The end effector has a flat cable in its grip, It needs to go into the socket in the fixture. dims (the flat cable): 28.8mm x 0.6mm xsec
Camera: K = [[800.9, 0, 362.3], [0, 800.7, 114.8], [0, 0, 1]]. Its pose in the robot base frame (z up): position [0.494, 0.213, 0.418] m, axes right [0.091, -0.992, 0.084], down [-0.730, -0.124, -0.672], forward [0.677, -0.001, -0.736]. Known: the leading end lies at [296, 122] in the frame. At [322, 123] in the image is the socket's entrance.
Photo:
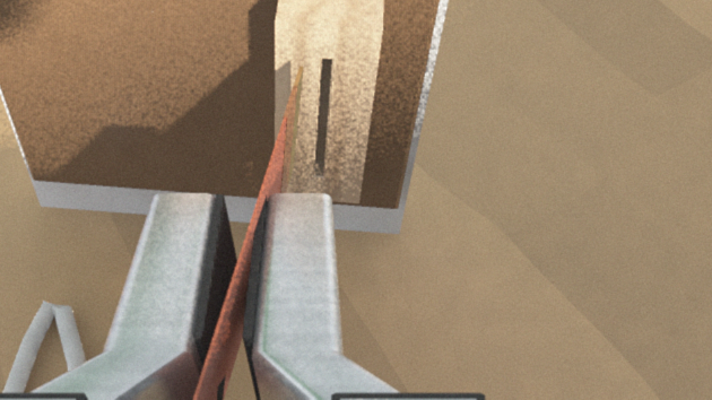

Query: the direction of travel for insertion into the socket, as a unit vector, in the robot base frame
[1.00, 0.06, 0.00]
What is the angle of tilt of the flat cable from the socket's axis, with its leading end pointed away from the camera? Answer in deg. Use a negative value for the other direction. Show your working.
If it were straight, the flat cable would be seen about 48° from end-on
It's seen about 54° from end-on
Its tail end leans 54 - 48 = 6° away from the camera, so its leading end points towards the camera
Answer: -6
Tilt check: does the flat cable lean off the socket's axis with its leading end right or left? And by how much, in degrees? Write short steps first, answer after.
Leading end at [296, 122]
30 mm back along its center line: [246, 284]
If it were straight, that would be at [276, 280]
The difference has a component of 30.7 px left
At about 7.08 px/mm, that's 30.7 / 7.08 = 4.3 mm
Its tail end leans asin(4.3 / 30) = 8° that way, so its leading end points right
Answer: right, 8°
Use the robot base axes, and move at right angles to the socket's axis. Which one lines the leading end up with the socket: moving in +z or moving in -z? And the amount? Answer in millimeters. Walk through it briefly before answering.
Move right ≈ 4.4 mm, along [0.06, -1.00, -0.04]
Move away from the camera ≈ 2.6 mm, along [0.00, 0.04, -1.00]
z: 4.4 × -0.04 + 2.6 × -1.0 = -2.8 mm
Answer: -z, 2.8 mm
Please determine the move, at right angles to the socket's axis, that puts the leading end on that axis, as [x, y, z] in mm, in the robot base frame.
[0.2, -4.3, -2.7]
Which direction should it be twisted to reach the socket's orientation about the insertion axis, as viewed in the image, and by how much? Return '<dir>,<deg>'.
counterclockwise,3
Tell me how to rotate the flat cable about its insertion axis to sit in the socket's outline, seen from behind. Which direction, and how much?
Counterclockwise, 3 degrees
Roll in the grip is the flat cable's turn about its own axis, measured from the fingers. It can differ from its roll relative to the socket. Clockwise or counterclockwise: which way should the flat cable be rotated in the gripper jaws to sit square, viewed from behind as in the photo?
Counterclockwise
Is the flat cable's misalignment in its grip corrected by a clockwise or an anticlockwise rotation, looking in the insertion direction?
Anticlockwise
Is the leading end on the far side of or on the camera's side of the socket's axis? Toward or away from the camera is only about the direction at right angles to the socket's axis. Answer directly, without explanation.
camera's side
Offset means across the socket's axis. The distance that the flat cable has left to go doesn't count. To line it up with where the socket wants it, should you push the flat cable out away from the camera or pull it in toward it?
Push out
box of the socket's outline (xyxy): [313, 59, 332, 177]
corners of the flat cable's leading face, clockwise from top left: [299, 68], [303, 69], [293, 167], [290, 167]
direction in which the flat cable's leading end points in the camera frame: [0.19, -0.77, 0.61]
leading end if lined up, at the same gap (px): [321, 134]
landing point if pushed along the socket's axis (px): [297, 110]
